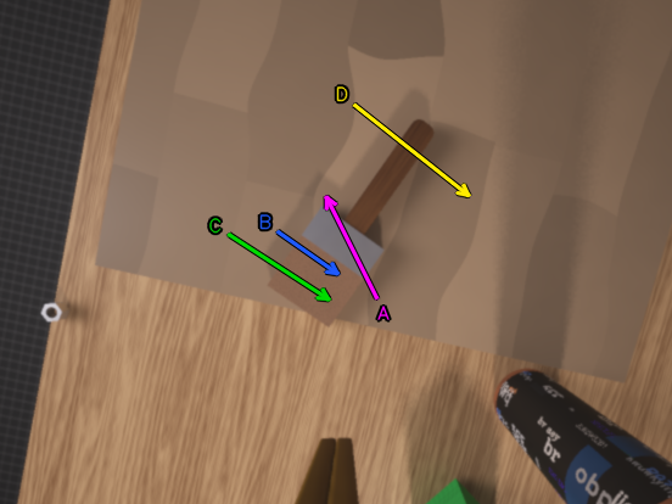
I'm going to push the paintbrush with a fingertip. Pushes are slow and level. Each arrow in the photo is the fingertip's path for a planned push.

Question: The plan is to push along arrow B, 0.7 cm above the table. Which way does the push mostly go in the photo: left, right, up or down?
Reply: right

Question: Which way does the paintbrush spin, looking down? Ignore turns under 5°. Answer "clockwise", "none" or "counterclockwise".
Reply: counterclockwise
